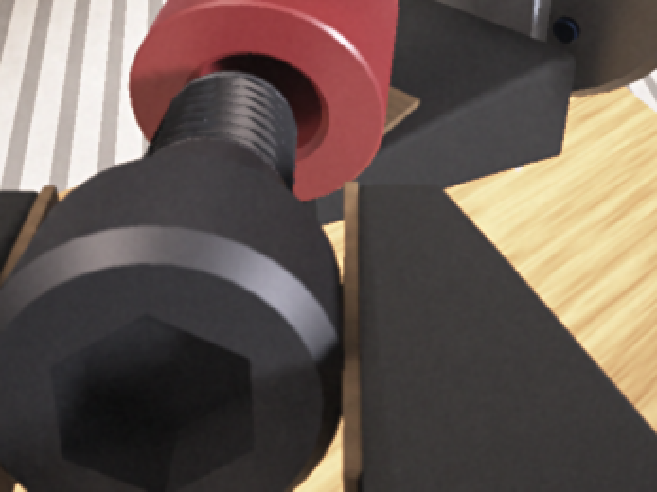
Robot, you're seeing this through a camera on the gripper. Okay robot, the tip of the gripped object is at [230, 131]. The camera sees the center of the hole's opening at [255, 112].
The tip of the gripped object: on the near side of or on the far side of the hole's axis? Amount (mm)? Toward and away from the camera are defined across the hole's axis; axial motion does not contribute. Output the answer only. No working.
1 mm to the near side

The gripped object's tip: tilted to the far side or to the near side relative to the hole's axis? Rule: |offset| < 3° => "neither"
far side

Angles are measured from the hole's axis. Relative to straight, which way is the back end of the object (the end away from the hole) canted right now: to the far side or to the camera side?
Camera side

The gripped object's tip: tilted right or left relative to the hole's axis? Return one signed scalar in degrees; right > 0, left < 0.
-2

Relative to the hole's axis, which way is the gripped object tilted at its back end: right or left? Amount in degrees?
2° right

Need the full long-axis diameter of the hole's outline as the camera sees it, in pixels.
133

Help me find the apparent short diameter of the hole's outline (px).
100

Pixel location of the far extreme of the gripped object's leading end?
[213, 183]

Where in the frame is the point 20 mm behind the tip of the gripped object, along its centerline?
[207, 217]

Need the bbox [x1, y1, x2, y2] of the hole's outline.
[190, 58, 320, 161]

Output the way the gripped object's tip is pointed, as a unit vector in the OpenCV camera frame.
[-0.06, -0.29, 0.95]

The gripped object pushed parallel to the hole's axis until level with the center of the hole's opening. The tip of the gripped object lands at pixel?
[241, 102]

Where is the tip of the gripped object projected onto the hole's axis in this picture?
[245, 141]

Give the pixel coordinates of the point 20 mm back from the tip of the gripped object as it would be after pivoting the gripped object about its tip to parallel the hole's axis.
[182, 265]
